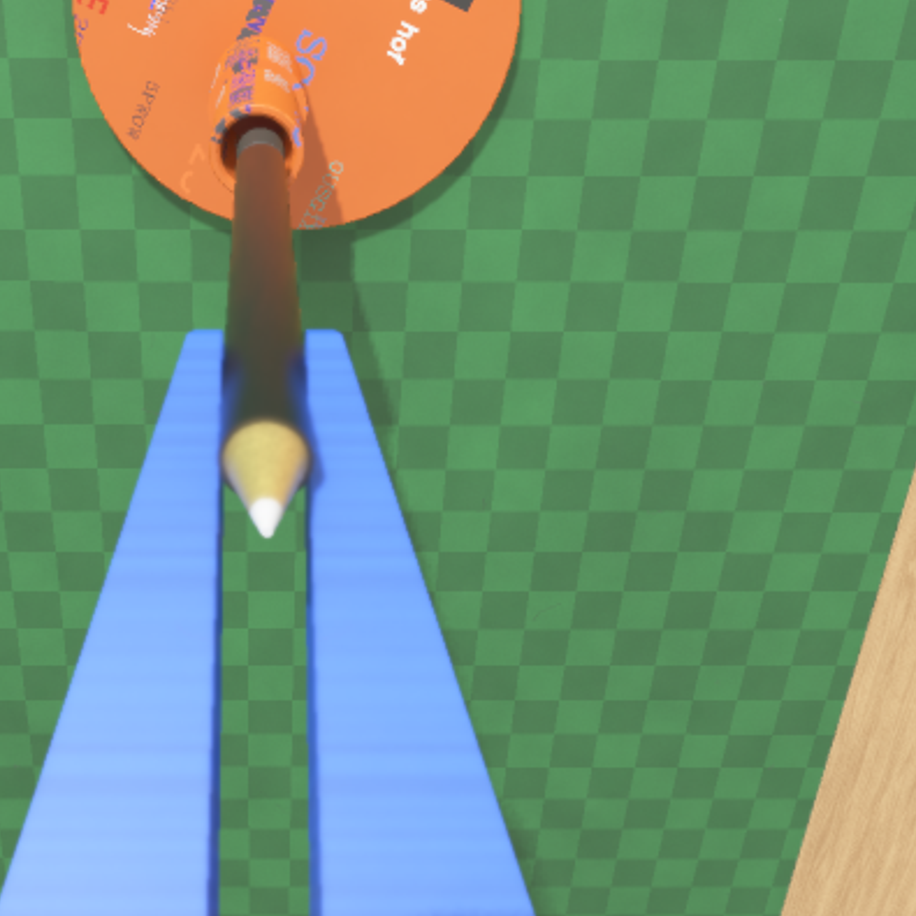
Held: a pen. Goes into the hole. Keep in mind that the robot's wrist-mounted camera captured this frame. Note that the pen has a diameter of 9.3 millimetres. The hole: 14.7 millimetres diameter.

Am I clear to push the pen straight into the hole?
Yes. It's lined up and straight, so guide it straight in.
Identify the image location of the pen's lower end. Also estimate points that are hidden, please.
(260, 150)
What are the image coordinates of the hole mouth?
(256, 153)
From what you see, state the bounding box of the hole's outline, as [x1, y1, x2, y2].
[219, 116, 292, 188]
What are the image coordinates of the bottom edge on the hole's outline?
(256, 188)
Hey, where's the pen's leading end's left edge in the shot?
(242, 150)
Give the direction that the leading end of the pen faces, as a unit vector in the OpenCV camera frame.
[-0.01, -0.43, 0.90]
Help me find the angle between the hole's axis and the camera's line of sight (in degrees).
14 deg
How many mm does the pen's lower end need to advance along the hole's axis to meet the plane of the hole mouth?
Hard to tell when looking along the axis: probably 0 to 19 mm. A look from the side would settle it.
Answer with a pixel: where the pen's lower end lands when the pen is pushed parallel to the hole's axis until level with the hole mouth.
(260, 147)
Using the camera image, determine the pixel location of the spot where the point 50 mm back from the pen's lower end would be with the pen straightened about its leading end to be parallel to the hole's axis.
(259, 228)
